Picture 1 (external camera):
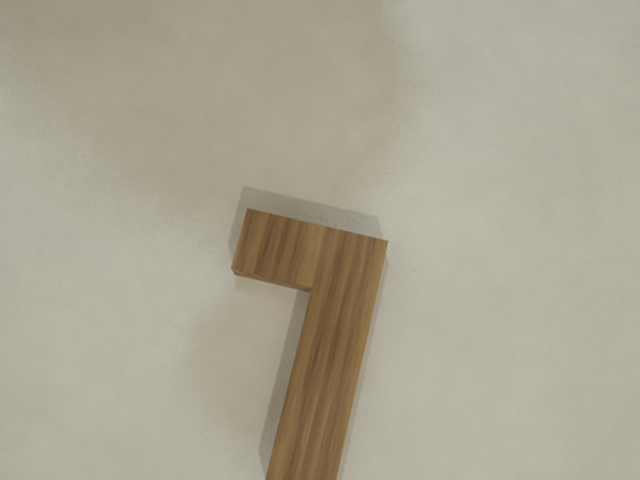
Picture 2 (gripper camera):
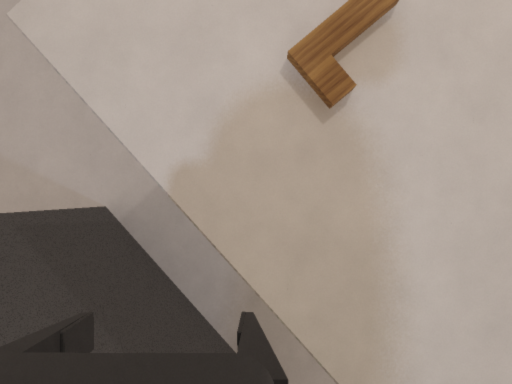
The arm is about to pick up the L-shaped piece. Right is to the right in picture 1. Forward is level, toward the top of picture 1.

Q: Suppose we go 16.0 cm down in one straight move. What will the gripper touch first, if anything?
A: The table
